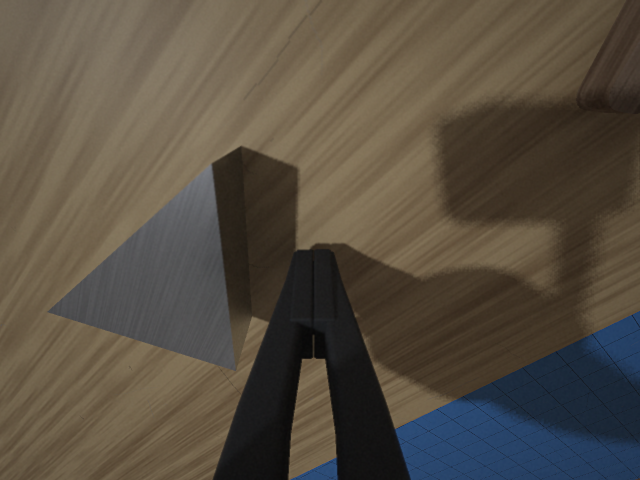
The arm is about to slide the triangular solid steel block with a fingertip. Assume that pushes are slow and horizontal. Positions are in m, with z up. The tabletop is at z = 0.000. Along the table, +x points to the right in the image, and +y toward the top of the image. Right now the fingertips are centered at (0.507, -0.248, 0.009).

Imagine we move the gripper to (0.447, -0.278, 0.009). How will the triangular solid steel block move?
It slides, and turns clockwise by about 45° (seen from above).
